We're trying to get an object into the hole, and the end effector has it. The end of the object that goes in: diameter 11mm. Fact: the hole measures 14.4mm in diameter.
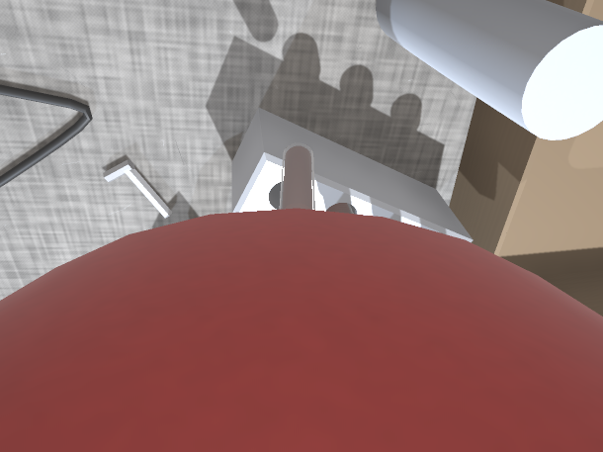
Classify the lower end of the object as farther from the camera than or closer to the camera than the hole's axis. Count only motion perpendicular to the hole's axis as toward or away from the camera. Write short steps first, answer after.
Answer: Leading end at (298, 154), hole at (286, 196)
Gap along the axis ≈ 1.9 mm
Pushed straight in, it lands at (297, 152)
Its miss has a component of 40.6 px closer to the camera
Scale that way ≈ 2.31 px/mm
Offset = 40.6 / 2.31 = 17.6 mm
Answer: closer
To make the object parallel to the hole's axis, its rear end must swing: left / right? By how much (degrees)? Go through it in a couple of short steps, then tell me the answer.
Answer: Leading end at (298, 154)
20 mm back along its center line: (297, 188)
If it were straight, that would be at (305, 183)
The difference has a component of 9.0 px left
At about 3.11 px/mm, that's 9.0 / 3.11 = 2.9 mm
Its rear end leans asin(2.9 / 20) = 8° that way, so its leading end points right
Answer: right, 8 deg
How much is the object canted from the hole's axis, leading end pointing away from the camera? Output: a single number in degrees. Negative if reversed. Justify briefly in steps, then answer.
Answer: If it were straight, the object would be seen about 28° from end-on
It's seen about 32° from end-on
Its rear end leans 32 - 28 = 4° farther from the camera, so its leading end points closer to the camera
Answer: -4
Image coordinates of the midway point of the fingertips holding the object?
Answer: (296, 242)
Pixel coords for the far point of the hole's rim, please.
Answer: (290, 211)
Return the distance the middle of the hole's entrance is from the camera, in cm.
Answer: 16.2 cm
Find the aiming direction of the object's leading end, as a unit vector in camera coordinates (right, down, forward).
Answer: [0.02, -0.67, 0.74]
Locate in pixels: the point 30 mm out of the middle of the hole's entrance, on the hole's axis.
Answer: (295, 245)
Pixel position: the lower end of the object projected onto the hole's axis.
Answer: (287, 199)
